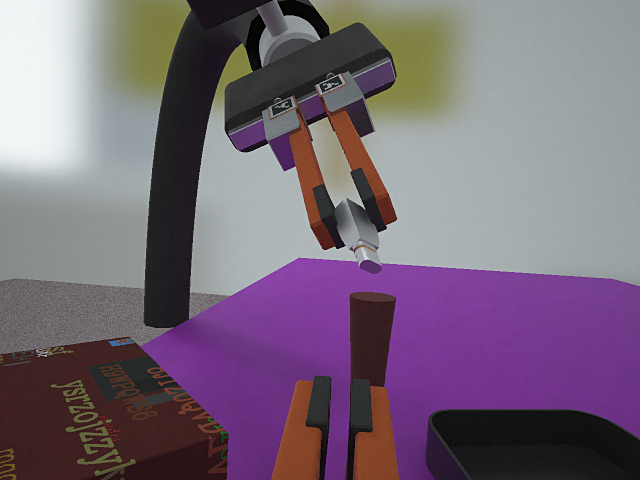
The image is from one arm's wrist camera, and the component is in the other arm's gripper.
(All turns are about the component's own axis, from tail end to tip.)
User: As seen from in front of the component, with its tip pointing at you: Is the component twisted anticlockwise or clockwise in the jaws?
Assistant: anticlockwise

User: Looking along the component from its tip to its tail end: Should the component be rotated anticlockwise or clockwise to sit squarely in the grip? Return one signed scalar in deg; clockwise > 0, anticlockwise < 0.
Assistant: 30

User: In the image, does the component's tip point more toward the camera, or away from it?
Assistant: toward
